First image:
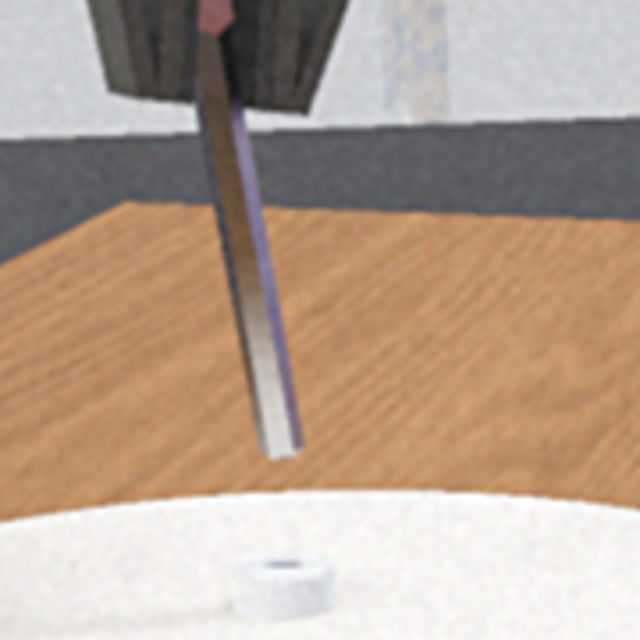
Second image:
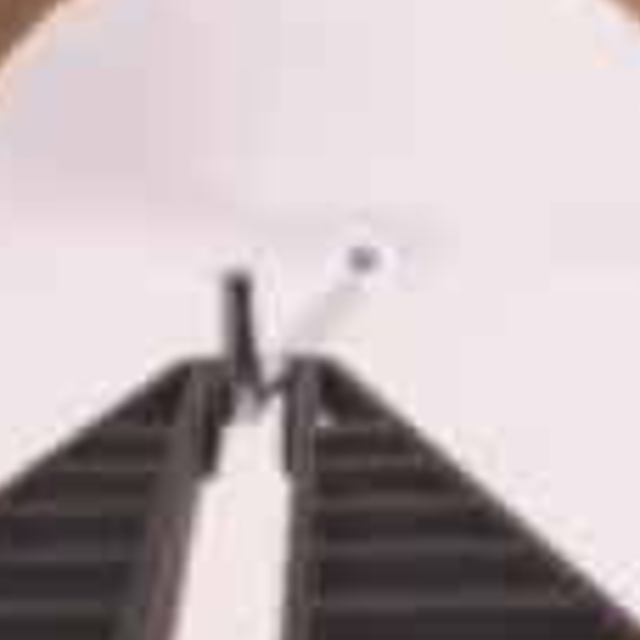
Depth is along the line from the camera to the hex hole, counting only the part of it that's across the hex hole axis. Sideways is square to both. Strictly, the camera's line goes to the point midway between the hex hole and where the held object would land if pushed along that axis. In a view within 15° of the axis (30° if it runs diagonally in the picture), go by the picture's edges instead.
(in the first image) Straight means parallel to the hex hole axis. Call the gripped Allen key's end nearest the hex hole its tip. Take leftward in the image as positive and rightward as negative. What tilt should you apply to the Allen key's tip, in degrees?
7°

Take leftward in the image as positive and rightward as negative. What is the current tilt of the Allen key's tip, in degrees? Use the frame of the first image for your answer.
-7°

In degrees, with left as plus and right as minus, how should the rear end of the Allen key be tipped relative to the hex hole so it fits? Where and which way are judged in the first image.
-7°

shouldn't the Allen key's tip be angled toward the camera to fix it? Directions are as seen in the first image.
yes

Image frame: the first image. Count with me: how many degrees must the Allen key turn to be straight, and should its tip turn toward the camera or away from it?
4 degrees, toward the camera.

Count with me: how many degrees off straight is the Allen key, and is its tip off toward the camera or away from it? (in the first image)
4 degrees, away from the camera.
